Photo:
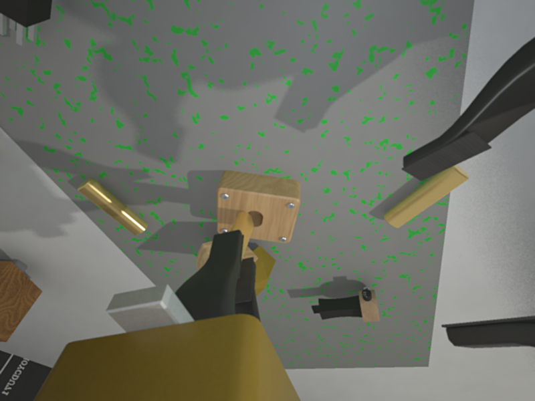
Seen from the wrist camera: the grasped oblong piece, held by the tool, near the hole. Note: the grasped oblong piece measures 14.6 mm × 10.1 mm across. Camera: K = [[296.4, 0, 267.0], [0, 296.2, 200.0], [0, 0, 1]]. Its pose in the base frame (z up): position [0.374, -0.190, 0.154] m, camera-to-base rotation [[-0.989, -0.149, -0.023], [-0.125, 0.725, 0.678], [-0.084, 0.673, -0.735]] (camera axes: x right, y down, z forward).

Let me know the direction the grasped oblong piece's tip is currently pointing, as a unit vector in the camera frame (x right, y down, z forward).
[0.14, -0.45, 0.88]

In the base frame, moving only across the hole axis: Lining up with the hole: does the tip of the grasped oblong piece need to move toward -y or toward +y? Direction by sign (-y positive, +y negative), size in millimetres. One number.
0

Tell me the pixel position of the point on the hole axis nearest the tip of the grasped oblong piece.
(254, 221)

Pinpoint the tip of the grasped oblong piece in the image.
(245, 220)

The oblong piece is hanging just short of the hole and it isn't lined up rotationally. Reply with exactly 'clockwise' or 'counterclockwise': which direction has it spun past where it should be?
counterclockwise

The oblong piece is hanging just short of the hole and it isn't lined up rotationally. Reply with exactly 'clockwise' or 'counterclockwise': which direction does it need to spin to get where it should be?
clockwise

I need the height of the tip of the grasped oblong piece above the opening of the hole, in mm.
2 mm

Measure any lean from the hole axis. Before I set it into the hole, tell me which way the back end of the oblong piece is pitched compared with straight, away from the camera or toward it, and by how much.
Toward the camera by 14°

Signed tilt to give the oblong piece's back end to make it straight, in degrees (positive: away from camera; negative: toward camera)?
+14°

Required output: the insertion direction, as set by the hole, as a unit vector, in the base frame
[0.00, 0.00, -1.00]

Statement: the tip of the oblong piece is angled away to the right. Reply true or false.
true

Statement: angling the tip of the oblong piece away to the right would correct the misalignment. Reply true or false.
false

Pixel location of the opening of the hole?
(254, 219)

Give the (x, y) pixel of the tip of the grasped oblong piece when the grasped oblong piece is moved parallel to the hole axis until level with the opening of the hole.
(246, 218)

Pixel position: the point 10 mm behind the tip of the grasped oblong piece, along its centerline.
(242, 229)

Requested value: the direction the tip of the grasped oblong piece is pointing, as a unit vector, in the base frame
[-0.09, 0.25, -0.96]

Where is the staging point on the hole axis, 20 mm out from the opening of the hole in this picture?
(250, 242)
